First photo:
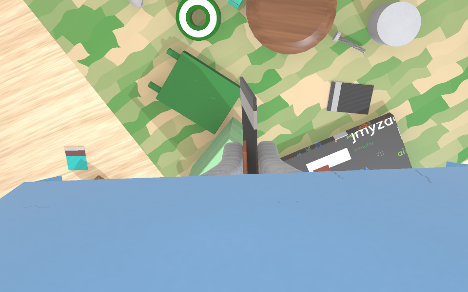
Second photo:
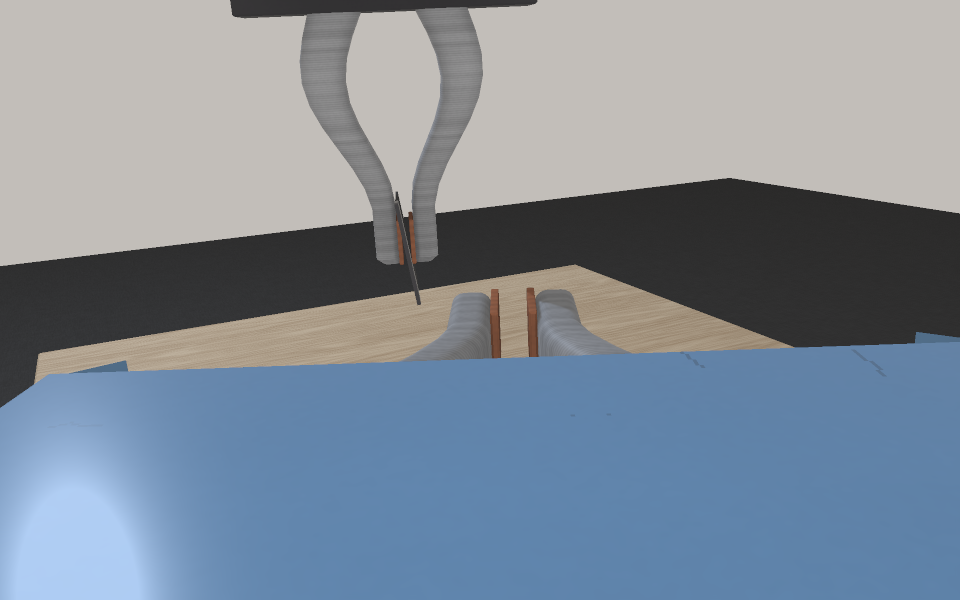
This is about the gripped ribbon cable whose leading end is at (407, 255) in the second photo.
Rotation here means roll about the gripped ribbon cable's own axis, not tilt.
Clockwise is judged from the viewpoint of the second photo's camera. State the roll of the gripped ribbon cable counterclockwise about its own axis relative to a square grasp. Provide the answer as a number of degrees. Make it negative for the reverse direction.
8

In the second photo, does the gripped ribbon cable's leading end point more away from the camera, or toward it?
toward

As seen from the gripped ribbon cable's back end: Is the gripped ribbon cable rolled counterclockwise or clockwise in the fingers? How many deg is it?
clockwise, 8°

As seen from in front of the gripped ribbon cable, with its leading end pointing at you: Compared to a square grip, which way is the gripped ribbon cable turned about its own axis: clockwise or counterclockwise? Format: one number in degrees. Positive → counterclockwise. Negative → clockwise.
8

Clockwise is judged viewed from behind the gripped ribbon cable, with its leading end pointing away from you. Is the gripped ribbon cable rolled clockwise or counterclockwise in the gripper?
clockwise
